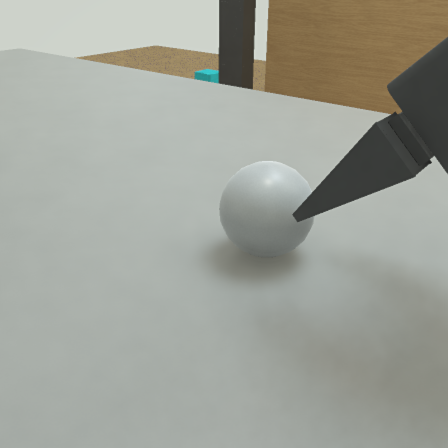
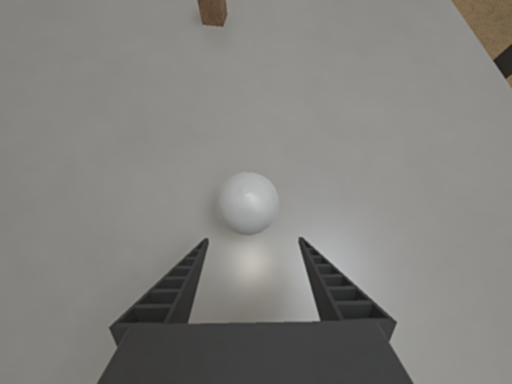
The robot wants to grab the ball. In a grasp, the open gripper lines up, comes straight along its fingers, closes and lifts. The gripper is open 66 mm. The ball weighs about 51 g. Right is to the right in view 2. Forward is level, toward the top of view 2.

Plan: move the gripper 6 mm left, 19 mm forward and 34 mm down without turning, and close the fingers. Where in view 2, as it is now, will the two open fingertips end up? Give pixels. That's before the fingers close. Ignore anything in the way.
(212, 225) and (283, 224)

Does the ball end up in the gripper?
No
